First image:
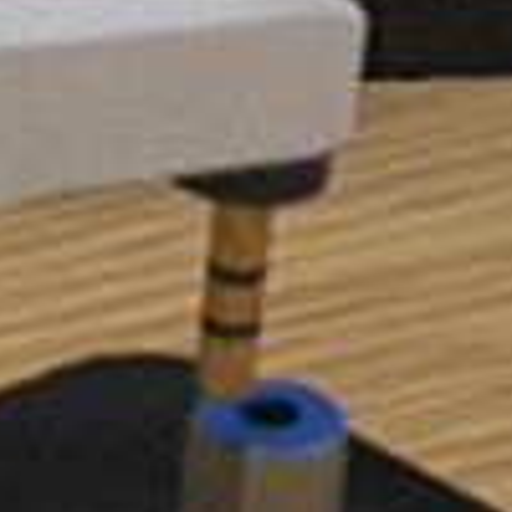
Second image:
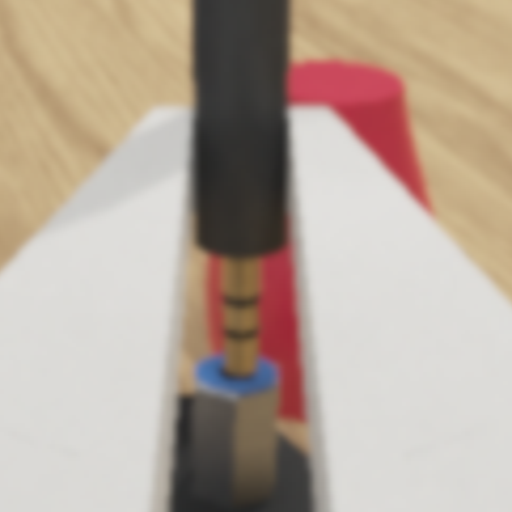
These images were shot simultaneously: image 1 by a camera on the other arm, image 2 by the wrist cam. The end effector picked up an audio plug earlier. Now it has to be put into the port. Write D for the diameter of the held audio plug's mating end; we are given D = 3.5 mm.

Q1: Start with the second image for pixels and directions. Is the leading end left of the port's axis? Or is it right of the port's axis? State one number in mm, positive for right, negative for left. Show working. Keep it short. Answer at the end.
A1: Leading end at [241, 370], port at [236, 372]
Gap along the axis ≈ 1.9 mm
Pushed straight in, it lands at [240, 387]
Its miss has a component of 4.5 px right
Scale that way ≈ 9.98 px/mm
Offset = 4.5 / 9.98 = 0.5 mm
So: 0.5
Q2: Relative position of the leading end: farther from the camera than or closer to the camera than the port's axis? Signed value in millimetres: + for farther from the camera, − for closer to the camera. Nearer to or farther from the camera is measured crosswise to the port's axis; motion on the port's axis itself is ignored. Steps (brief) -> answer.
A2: The second image: leading end at [241, 370], port at [236, 372]
The first image: leading end at [222, 391], port at [269, 413]
Let g be the gap along the axis, d the offset away from the second image's camera, and s the offset to the right in the second image
s ≈ 0.5 mm
In the second image it looks 0.2 mm out along the axis: 0.88 g + 0.48 d = 0.2
In the first image it looks -2.8 mm across the axis (right is positive): 0.96 d + 0.28 s = -2.8
Solving: g = 1.9 mm, d = -3.1 mm
So: -3.1
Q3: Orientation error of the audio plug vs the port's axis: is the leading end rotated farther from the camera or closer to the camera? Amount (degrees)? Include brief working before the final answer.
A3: If it were straight, the audio plug would be seen about 61° from end-on
It's seen about 63° from end-on
Its top leans 63 - 61 = 2° farther from the camera, so its leading end points closer to the camera
So: Closer, 2 degrees
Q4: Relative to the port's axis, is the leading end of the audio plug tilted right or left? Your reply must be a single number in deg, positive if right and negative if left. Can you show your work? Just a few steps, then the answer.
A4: Leading end at [241, 370]
30 mm back along its center line: [241, 82]
If it were straight, that would be at [252, 85]
The difference has a component of 11.8 px left
At about 10.77 px/mm, that's 11.8 / 10.77 = 1.1 mm
Its top leans asin(1.1 / 30) = 2° that way, so its leading end points right
So: 2
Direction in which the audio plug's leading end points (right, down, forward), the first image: [0.00, 0.86, 0.51]
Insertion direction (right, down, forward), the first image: [0.03, 0.84, 0.55]
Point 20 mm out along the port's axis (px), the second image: [243, 192]
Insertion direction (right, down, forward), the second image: [-0.04, 0.98, 0.18]
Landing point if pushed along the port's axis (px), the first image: [220, 420]
